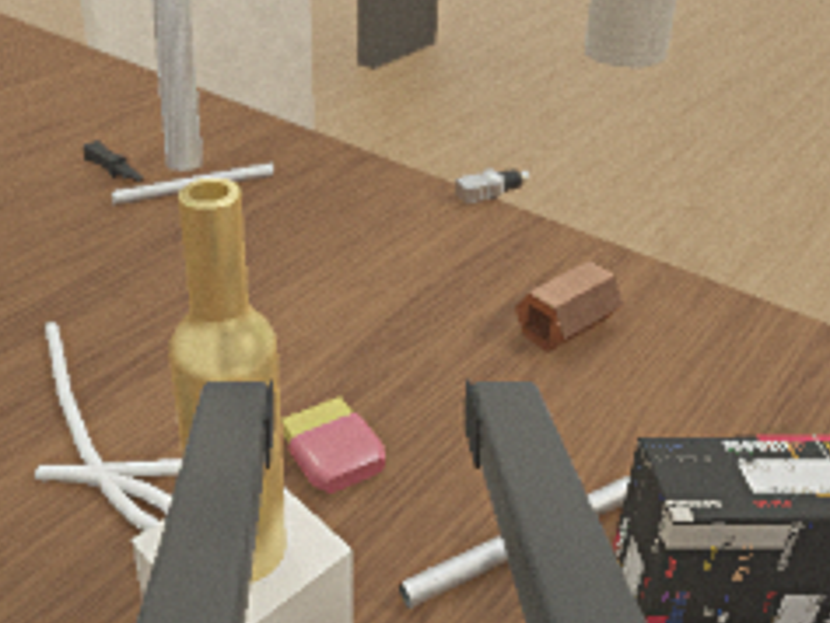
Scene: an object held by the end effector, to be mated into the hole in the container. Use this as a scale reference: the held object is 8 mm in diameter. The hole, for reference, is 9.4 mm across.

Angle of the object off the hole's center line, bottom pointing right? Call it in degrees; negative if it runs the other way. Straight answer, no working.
-1

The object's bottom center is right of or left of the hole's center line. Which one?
left

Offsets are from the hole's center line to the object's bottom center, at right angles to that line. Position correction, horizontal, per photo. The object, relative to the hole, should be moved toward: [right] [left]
Right

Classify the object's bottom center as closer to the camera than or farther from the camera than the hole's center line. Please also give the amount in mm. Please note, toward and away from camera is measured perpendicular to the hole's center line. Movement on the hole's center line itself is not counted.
6 mm farther

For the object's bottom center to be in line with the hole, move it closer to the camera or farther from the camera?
closer

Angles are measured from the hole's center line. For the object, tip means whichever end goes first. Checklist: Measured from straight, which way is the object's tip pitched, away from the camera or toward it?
The tip is pitched 4° toward the camera.

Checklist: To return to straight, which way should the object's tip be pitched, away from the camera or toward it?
The tip should be pitched 4° away from the camera.

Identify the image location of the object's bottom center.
(184, 163)

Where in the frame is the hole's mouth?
(209, 191)

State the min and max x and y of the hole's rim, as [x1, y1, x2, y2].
[188, 181, 230, 201]

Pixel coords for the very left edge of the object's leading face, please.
(166, 165)

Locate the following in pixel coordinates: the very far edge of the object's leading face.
(184, 157)

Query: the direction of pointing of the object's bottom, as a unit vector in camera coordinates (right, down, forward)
[0.01, 0.90, 0.43]

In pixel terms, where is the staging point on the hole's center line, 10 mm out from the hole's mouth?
(205, 151)

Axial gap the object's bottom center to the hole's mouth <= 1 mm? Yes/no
no

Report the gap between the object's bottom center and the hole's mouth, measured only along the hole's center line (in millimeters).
4

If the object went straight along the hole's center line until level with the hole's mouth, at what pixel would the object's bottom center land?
(186, 180)
